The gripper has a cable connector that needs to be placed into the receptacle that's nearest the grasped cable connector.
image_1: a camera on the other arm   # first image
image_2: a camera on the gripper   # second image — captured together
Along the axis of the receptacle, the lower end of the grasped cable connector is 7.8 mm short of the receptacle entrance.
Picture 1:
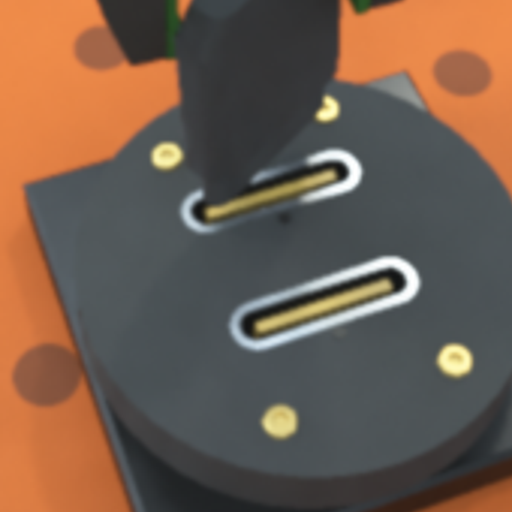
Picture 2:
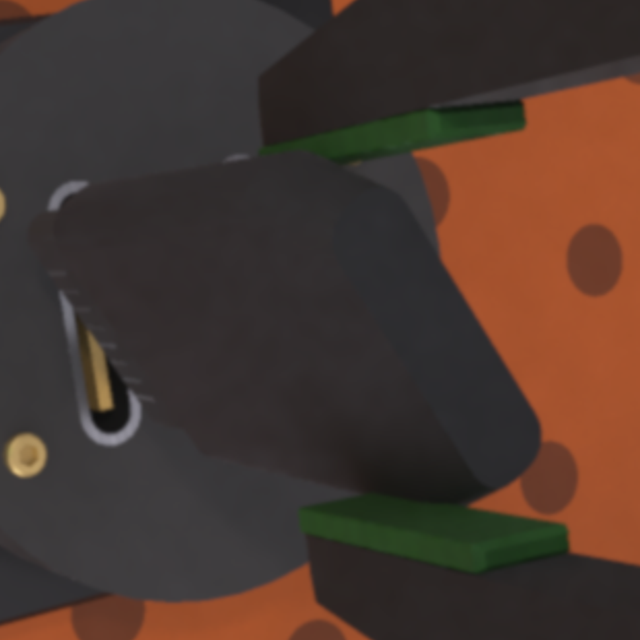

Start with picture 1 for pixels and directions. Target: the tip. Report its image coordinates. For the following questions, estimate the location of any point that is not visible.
[264, 148]

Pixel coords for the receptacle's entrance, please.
[271, 191]

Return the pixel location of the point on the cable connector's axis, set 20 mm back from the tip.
[262, 69]

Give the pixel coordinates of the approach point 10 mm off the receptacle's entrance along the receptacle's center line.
[274, 155]

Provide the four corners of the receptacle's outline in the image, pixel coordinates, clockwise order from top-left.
[186, 202], [342, 154], [355, 180], [198, 229]

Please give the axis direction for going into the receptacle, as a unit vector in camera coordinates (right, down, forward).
[0.00, 0.65, 0.76]

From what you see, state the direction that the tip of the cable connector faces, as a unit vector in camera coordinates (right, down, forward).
[0.05, 0.66, 0.75]

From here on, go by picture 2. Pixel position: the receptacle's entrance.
[94, 313]

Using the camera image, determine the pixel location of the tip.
[107, 319]

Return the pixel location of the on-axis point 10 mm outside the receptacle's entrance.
[145, 311]

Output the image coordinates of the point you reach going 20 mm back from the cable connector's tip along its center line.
[225, 327]

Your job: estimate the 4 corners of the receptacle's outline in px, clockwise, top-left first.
[54, 197], [96, 190], [134, 427], [93, 436]

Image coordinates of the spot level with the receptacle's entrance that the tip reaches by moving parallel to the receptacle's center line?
[70, 320]

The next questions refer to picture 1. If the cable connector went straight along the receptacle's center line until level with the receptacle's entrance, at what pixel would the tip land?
[262, 176]

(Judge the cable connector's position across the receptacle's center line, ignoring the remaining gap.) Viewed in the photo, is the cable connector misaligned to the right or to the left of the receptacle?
Left

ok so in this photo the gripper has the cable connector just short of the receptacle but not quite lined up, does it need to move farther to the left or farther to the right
farther to the right

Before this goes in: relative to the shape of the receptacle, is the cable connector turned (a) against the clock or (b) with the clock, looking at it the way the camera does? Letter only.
a

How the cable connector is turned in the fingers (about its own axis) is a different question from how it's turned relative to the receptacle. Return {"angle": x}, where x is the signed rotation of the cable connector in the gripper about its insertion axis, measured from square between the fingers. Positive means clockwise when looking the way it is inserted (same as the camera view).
{"angle": -31}

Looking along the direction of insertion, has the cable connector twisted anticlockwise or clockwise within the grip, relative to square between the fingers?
anticlockwise

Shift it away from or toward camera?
Toward
